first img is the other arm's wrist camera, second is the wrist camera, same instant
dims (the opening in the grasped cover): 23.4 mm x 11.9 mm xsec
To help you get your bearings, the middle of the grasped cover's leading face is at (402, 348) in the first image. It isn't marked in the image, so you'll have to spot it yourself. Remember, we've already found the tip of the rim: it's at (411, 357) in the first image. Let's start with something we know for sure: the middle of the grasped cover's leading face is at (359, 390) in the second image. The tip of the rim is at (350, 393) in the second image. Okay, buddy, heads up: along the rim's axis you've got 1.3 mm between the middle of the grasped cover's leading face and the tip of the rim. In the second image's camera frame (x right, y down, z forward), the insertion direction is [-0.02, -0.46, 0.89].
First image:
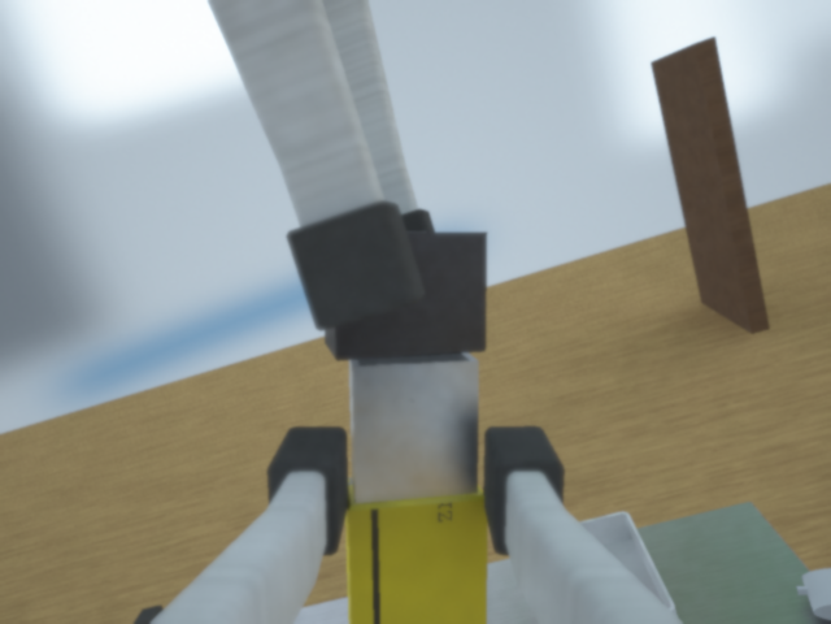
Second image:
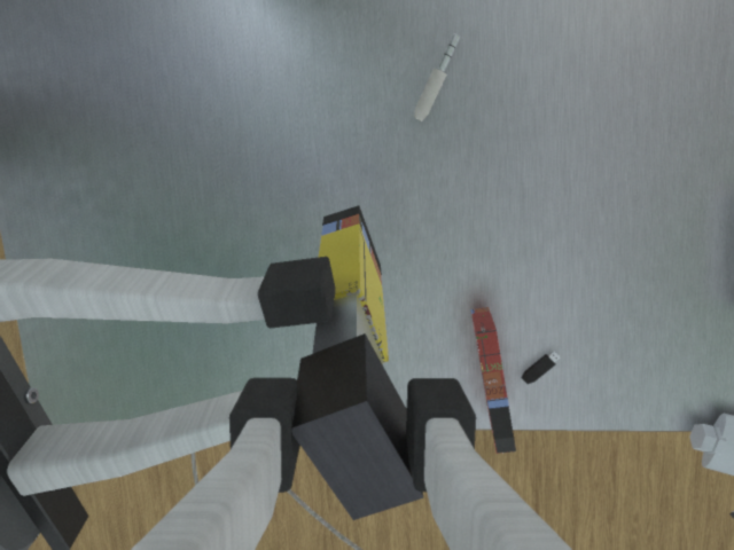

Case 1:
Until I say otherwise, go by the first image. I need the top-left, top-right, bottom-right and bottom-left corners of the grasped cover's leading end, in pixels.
(324, 344), (457, 337), (485, 352), (335, 361)
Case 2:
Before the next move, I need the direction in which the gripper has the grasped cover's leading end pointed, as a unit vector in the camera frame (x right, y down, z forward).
[0.01, 0.99, 0.14]
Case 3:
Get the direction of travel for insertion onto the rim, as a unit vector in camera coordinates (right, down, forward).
[0.01, 0.99, 0.13]
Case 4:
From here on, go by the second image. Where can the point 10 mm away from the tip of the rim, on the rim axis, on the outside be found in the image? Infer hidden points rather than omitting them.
(350, 425)
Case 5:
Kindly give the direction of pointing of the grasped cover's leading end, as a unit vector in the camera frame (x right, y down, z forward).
[-0.02, -0.46, 0.89]
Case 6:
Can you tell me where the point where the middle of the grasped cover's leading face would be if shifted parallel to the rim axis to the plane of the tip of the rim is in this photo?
(359, 386)
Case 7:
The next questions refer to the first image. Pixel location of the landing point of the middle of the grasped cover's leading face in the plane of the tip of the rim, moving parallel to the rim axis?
(402, 355)
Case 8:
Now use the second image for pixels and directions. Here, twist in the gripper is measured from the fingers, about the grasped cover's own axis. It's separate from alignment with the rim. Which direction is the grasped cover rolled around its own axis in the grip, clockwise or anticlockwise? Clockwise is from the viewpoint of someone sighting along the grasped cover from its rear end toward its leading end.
anticlockwise
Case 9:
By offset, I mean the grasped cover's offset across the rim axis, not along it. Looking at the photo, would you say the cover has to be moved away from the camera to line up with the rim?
Yes
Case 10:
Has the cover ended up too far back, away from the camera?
No
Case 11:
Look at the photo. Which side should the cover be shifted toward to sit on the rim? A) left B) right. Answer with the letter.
A
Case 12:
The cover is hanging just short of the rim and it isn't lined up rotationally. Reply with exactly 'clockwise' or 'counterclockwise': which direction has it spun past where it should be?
counterclockwise
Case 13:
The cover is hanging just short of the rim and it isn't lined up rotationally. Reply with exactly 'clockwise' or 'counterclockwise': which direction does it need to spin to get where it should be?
clockwise
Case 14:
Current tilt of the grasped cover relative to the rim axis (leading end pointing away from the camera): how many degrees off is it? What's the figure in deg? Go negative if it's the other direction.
0
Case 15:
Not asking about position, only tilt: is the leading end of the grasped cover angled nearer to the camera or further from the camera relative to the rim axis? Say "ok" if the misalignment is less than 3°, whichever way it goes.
ok
